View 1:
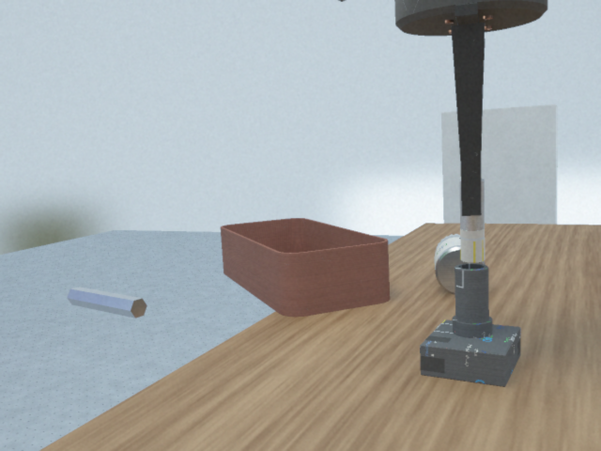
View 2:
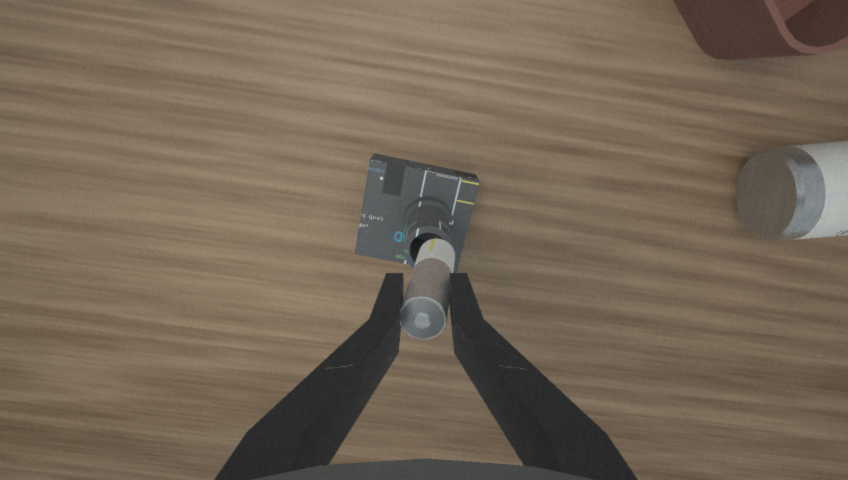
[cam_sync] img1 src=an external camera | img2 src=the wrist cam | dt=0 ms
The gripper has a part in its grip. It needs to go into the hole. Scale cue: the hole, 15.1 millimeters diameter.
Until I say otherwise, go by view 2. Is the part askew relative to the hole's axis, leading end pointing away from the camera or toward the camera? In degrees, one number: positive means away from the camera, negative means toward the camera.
0
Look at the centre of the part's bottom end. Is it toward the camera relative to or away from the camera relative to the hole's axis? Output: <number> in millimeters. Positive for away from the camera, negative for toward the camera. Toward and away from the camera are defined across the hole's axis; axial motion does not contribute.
1
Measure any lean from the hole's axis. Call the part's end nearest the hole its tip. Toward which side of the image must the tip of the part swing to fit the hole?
Left
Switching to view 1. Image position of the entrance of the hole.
(471, 266)
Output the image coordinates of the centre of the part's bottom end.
(472, 259)
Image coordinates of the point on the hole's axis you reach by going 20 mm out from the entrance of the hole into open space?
(470, 234)
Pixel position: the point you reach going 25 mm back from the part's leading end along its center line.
(472, 220)
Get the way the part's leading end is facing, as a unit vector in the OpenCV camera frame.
[0.08, 0.97, 0.24]
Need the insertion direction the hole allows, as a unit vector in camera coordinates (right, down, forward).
[0.05, 0.99, 0.14]
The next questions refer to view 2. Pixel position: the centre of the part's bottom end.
(436, 255)
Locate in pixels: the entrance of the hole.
(428, 250)
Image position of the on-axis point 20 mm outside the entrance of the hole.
(428, 270)
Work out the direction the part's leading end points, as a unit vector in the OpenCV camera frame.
[0.11, -0.34, 0.93]
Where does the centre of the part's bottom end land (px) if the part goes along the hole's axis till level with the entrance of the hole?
(436, 252)
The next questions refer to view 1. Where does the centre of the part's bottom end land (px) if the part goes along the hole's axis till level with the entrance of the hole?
(472, 265)
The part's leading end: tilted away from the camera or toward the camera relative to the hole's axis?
Away
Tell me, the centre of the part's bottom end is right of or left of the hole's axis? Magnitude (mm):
Right, 1 mm
